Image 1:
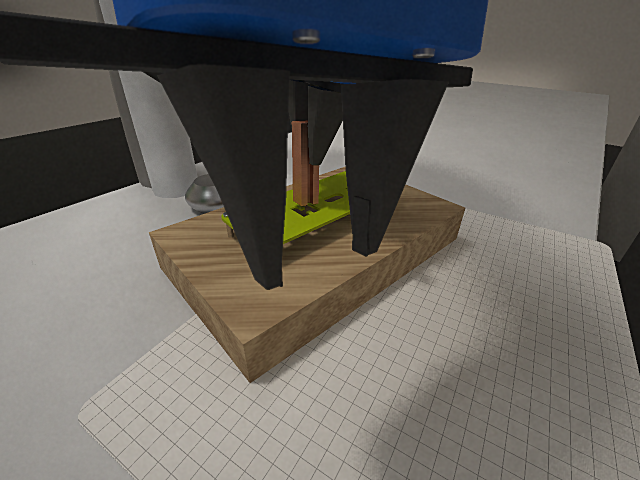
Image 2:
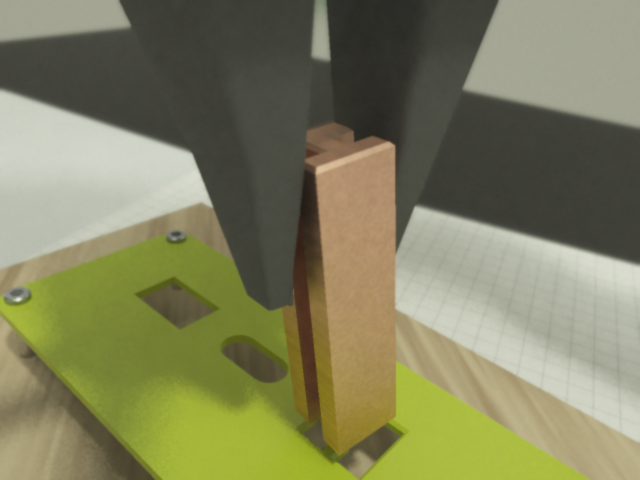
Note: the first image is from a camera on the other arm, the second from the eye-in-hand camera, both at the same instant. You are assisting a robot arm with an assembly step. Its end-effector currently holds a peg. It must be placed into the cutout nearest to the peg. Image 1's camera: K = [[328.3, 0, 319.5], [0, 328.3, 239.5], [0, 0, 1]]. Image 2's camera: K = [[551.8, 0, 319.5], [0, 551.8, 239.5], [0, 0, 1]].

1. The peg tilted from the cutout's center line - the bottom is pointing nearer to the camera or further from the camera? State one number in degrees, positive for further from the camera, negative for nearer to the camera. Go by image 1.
-10

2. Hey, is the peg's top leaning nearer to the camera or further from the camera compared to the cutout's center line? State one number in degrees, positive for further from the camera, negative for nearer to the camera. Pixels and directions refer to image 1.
+10

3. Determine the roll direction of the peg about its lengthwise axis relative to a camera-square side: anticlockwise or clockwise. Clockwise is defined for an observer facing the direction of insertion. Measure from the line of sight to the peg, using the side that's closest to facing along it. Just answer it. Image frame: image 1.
anticlockwise

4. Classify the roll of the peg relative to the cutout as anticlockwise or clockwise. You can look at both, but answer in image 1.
clockwise

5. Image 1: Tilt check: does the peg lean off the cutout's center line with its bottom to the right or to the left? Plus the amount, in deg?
1 degree left

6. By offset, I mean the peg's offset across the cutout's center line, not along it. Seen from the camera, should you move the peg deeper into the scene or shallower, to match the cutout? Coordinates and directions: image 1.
Shallower
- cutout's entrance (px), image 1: (305, 208)
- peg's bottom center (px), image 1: (305, 202)
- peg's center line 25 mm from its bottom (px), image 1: (305, 172)
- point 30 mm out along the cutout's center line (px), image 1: (305, 174)
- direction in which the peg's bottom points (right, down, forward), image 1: [-0.02, 0.91, 0.41]
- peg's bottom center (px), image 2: (345, 415)
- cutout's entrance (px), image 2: (352, 430)
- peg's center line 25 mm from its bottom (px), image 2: (338, 326)
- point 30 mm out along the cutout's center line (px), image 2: (371, 323)
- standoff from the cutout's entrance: 4.6 mm
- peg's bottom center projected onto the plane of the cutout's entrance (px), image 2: (342, 430)
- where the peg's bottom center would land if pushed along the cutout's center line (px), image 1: (305, 207)
